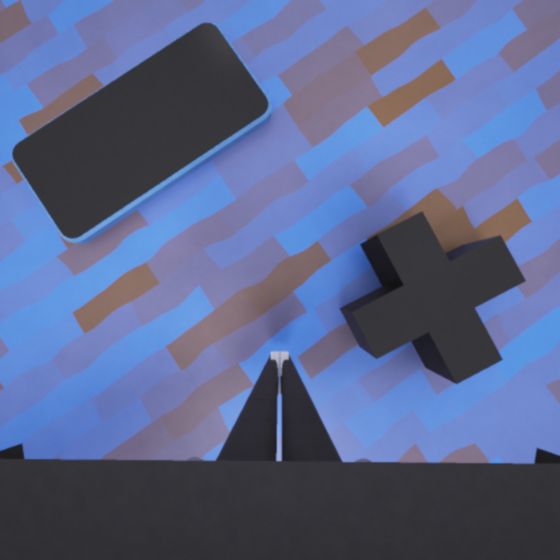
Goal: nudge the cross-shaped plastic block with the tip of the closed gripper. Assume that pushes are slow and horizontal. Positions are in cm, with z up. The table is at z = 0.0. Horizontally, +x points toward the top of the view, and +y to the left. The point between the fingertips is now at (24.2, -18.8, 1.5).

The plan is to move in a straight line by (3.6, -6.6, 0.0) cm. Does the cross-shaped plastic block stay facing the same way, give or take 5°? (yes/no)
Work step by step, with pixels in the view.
The push goes from (279, 359) to (393, 297).
In the view, it goes mostly right.
The center of mass is at (423, 295).
The push's line passes above the center of mass.
Pushing right, above the center of mass, turns it clockwise.
Answer: no
